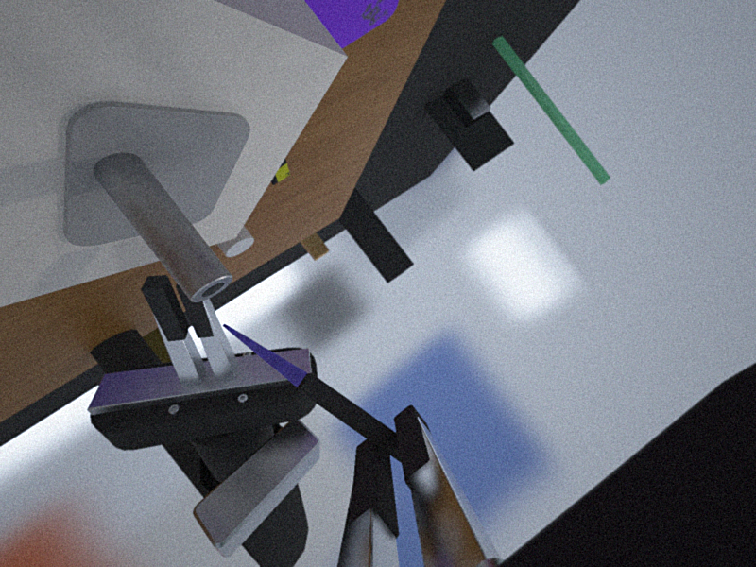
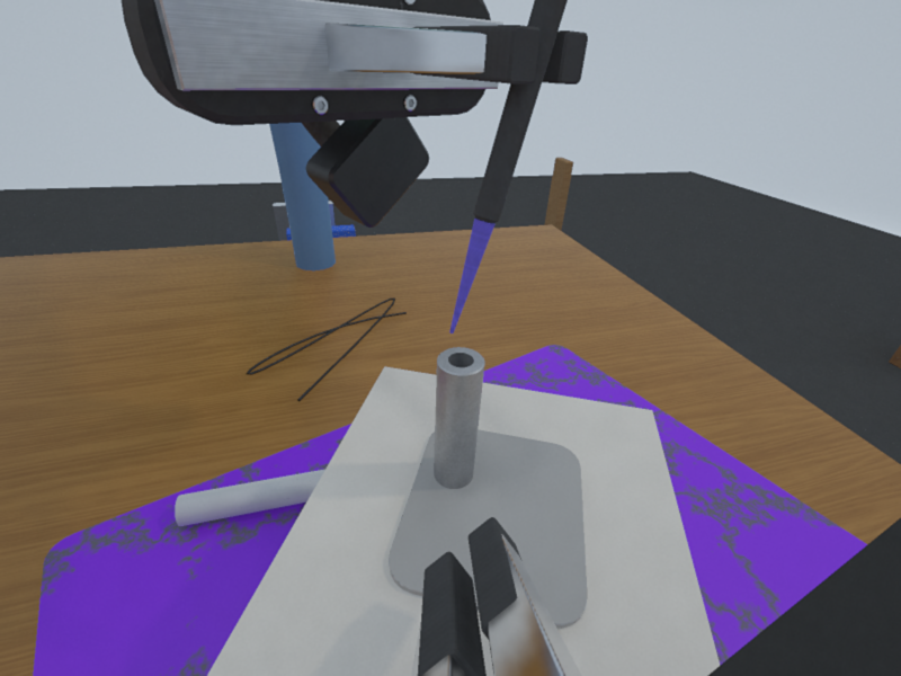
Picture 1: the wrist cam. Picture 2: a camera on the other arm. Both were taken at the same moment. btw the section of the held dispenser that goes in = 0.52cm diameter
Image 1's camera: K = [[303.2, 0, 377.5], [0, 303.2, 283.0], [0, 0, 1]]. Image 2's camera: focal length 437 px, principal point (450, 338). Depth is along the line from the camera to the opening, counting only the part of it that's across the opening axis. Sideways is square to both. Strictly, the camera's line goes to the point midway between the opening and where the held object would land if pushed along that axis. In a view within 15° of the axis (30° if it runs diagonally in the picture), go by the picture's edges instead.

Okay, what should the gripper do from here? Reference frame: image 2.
Swing the held dispenser's tail end 13 degrees to the left and 11 degrees nearer to the camera, pivoting on its leading end. Shift the held dispenser 3 mm to the right and 3 mm further from the camera. Then push it straight in.
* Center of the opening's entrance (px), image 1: (213, 289)
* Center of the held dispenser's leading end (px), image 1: (223, 324)
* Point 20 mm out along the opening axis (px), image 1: (252, 340)
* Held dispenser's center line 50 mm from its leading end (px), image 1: (353, 415)
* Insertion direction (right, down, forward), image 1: [-0.61, -0.79, 0.00]
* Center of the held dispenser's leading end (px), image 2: (451, 332)
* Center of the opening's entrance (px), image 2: (461, 359)
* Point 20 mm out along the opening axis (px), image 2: (465, 297)
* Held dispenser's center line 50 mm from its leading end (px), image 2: (511, 133)
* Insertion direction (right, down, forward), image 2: [-0.04, 0.84, 0.54]
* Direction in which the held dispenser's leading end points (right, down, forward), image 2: [-0.27, 0.89, 0.37]
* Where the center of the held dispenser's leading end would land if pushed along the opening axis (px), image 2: (449, 365)
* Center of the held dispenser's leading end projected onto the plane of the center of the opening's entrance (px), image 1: (202, 297)
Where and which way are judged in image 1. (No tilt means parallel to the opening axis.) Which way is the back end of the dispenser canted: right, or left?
It's canted right.
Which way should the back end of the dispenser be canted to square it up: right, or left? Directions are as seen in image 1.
It should be canted left.
